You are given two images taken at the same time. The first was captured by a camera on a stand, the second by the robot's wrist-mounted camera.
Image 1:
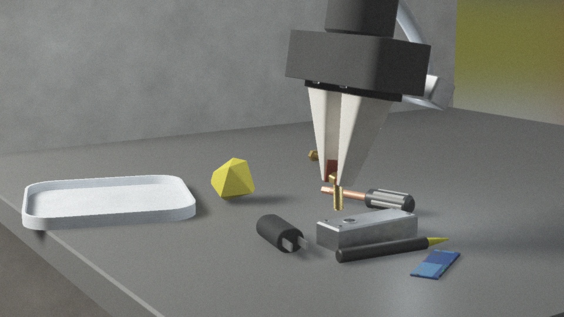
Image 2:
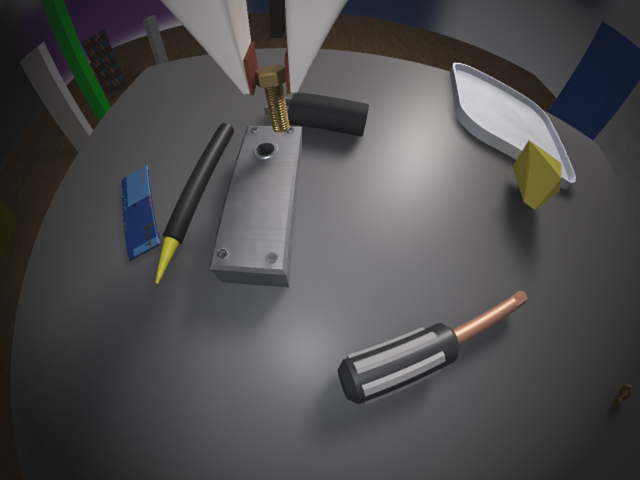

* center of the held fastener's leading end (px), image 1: (338, 208)
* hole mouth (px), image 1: (349, 220)
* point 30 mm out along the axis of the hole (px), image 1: (350, 183)
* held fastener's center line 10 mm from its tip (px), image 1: (338, 197)
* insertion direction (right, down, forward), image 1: [0.00, 0.98, 0.20]
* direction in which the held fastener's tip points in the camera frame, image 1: [0.05, 0.93, 0.36]
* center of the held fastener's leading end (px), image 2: (281, 128)
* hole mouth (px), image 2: (265, 148)
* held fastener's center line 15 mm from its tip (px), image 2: (275, 100)
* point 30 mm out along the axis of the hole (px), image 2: (257, 95)
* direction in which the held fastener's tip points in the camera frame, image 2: [0.06, 0.55, 0.83]
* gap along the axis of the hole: 8.3 mm
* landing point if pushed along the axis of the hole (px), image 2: (282, 141)
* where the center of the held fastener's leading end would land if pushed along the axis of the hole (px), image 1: (338, 219)
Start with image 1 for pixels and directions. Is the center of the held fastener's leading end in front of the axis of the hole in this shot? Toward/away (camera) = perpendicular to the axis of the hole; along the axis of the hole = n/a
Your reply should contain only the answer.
no
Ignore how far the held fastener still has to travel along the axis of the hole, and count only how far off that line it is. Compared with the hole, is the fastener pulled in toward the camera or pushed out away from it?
Pushed out
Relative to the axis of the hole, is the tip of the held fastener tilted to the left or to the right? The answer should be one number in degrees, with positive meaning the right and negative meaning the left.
1.8
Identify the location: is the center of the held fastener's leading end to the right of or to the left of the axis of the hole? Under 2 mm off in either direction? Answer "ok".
left
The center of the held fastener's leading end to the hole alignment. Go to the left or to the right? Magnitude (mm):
8.6 mm right
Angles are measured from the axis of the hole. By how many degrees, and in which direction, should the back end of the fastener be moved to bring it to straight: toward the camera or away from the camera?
10.0°, away from the camera
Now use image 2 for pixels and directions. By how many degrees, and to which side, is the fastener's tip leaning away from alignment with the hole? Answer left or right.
5.1 degrees, right
